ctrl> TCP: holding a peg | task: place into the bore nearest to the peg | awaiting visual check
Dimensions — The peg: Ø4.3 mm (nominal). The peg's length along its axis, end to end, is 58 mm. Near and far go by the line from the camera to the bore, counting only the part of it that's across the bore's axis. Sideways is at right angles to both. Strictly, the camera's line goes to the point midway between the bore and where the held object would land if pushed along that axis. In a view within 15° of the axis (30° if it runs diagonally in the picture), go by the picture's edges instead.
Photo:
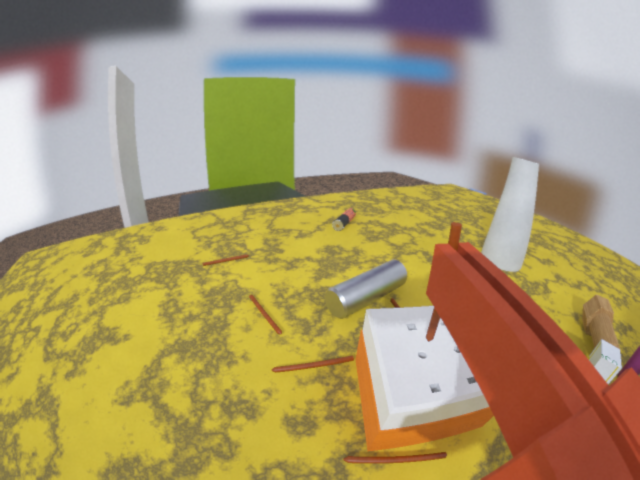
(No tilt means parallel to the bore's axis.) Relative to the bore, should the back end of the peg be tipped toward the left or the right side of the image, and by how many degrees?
Toward the right side, 3 degrees
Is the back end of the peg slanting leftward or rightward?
It slants leftward.
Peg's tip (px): (428,341)
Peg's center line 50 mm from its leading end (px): (453,245)
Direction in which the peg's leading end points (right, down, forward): [0.03, 0.92, 0.40]
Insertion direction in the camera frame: [-0.02, 0.91, 0.42]
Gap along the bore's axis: 10.2 mm
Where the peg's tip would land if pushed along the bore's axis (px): (422,354)
